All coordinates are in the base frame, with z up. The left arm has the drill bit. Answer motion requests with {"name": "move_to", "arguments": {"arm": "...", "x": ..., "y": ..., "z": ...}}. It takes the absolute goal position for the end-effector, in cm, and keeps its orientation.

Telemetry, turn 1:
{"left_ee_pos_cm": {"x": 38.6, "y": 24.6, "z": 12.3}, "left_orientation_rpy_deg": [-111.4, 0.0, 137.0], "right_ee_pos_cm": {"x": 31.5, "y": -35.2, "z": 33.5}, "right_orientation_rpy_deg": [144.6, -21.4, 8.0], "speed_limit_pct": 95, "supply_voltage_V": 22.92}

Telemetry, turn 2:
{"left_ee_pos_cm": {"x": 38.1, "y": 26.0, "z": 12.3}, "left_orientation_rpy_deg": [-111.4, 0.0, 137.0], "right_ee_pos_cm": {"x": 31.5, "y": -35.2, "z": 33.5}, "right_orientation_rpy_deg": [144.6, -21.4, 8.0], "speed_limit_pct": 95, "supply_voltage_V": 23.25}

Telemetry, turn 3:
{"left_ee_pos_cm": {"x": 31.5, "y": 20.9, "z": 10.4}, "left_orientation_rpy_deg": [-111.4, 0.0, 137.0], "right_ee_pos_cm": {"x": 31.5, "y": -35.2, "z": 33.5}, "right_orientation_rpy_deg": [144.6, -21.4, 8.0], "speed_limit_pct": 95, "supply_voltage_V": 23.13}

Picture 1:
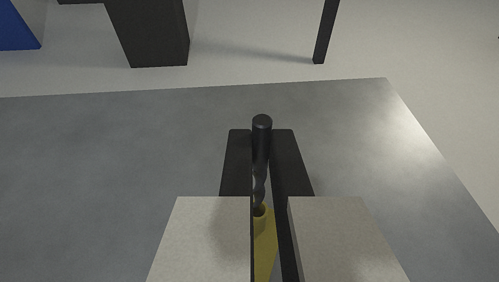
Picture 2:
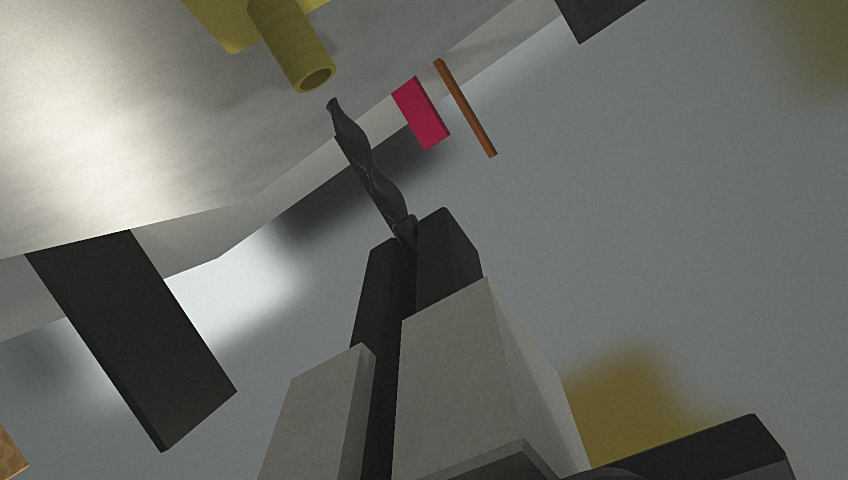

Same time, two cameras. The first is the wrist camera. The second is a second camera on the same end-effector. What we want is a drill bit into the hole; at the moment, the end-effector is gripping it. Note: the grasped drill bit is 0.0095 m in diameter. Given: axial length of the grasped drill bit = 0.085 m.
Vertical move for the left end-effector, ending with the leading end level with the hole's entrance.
{"name": "move_to", "arguments": {"arm": "left", "x": 31.5, "y": 20.9, "z": 9.4}}

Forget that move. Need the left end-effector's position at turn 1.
{"x": 38.6, "y": 24.6, "z": 12.3}
